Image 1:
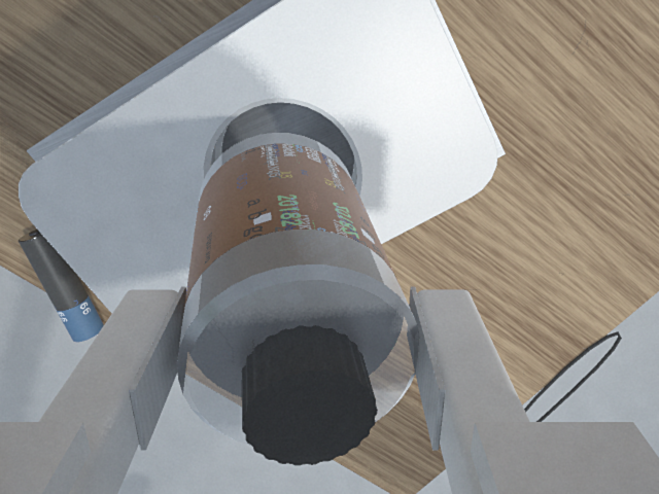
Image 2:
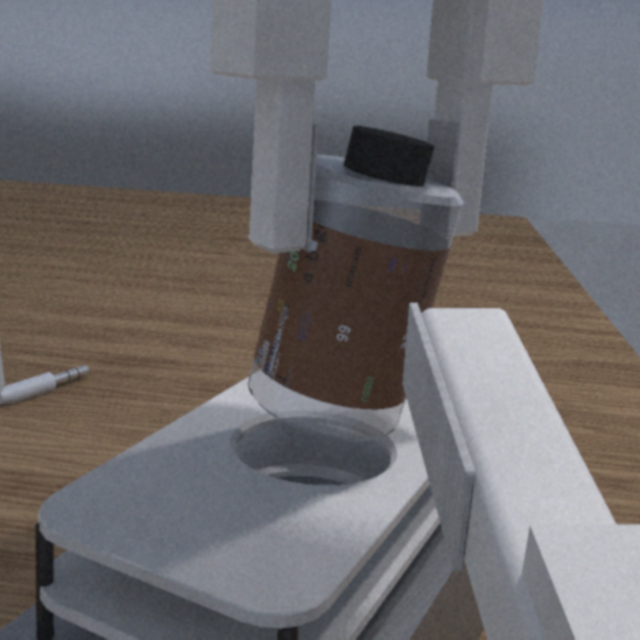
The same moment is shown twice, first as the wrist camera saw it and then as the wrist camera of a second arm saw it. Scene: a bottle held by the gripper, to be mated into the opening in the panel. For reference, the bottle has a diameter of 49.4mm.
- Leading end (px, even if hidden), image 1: [278, 205]
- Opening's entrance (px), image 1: [283, 179]
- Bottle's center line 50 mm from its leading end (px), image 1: [292, 297]
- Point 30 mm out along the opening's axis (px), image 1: [275, 210]
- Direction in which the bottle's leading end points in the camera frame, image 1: [-0.15, -0.51, 0.85]
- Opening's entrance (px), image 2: [313, 444]
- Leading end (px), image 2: [321, 405]
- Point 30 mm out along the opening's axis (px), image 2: [318, 357]
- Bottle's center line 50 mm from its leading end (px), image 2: [361, 257]
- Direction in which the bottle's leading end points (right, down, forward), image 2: [-0.22, 0.95, 0.23]
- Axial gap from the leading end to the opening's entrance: 15 mm
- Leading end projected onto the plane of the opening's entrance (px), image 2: [318, 449]
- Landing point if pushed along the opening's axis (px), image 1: [282, 189]
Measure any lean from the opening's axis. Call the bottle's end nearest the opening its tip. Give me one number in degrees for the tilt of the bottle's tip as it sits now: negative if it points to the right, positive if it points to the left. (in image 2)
+10°
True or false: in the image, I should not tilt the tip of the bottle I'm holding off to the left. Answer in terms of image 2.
True
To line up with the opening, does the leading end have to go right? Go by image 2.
No
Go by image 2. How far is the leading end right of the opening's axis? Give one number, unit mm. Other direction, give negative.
2
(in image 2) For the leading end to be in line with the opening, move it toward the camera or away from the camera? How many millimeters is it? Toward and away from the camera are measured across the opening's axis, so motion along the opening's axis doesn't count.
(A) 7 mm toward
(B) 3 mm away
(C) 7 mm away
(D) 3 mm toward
B
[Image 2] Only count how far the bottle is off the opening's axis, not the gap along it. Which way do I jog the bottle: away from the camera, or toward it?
away
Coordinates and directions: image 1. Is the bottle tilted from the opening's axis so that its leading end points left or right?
Left
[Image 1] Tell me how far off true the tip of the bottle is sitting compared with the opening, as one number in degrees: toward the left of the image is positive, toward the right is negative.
10°
